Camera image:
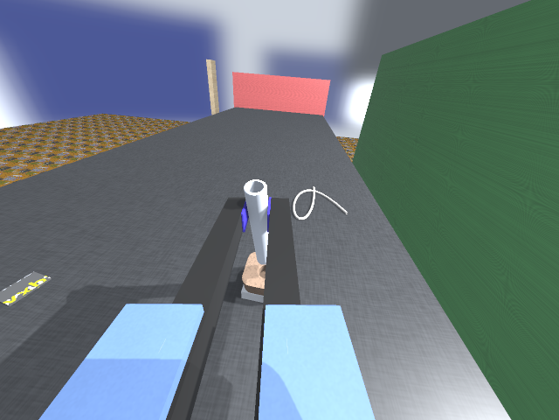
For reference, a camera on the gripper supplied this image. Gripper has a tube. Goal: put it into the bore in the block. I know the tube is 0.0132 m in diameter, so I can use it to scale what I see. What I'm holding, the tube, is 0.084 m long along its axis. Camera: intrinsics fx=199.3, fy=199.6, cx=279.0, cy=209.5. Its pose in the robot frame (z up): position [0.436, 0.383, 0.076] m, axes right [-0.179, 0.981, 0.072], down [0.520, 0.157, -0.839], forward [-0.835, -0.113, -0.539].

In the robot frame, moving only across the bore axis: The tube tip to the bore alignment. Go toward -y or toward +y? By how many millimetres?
+y, 0.5 mm
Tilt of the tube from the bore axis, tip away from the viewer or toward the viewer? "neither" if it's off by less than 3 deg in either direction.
neither
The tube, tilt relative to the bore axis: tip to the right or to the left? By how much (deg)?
Right, 1 deg
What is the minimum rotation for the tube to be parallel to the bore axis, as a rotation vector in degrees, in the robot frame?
[-1, 0, 0]
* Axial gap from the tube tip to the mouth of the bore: 25.3 mm
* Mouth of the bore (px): (265, 271)
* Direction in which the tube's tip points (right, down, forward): [0.00, 0.66, 0.75]
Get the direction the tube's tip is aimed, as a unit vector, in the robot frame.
[-0.28, 0.02, -0.96]
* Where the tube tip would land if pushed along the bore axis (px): (265, 270)
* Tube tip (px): (264, 257)
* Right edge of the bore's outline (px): (272, 270)
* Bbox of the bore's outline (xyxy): [258, 264, 272, 277]
